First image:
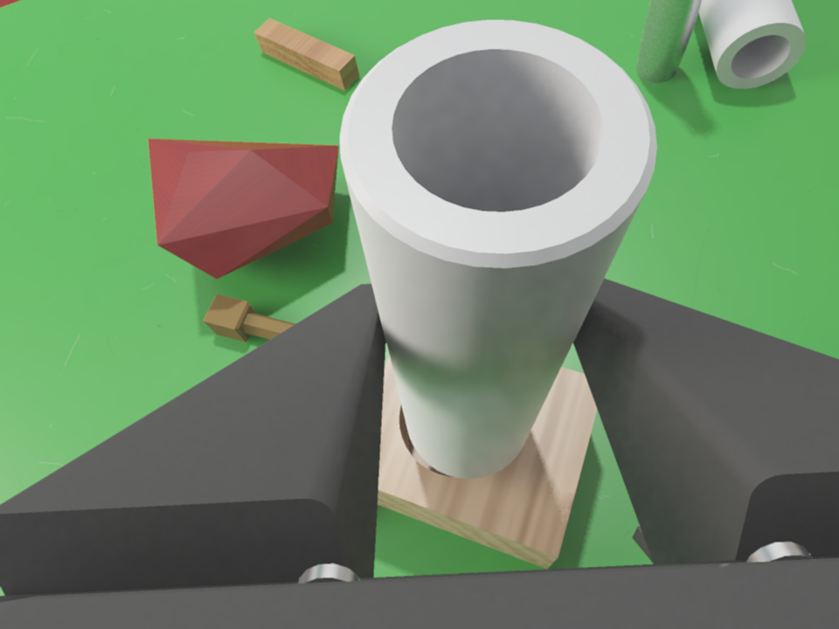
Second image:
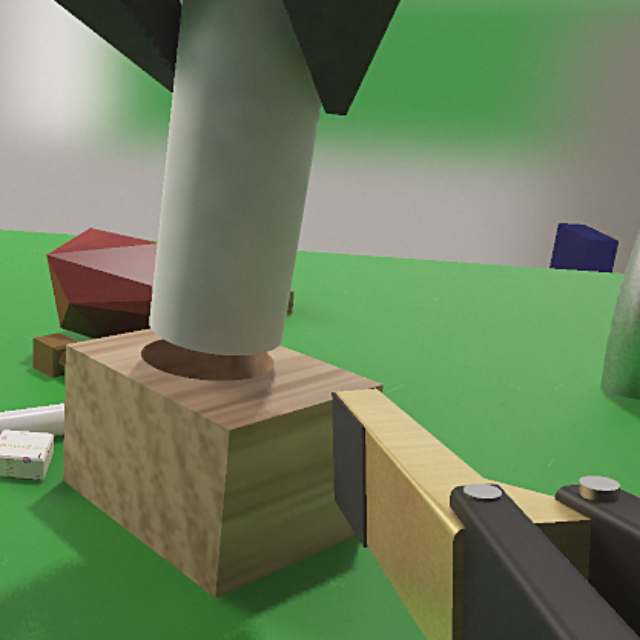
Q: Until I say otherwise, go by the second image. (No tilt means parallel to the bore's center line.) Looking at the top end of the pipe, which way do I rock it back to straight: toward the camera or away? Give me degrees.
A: Away from the camera, 3°
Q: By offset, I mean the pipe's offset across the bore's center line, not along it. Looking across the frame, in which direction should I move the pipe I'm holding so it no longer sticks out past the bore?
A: To the left.
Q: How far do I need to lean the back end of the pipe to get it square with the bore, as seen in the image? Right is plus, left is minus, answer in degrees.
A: -3°
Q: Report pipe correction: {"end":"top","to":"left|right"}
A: {"end":"top","to":"left"}
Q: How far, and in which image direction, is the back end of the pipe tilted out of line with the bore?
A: 3° to the right
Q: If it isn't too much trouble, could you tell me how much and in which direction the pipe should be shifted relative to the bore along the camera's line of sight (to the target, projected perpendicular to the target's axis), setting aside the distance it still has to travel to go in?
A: 3.8 mm away from the camera
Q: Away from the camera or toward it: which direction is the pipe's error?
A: Toward the camera.
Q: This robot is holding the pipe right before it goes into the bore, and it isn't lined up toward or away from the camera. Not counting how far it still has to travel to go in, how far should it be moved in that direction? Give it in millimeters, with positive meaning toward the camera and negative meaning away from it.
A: -3.8 mm
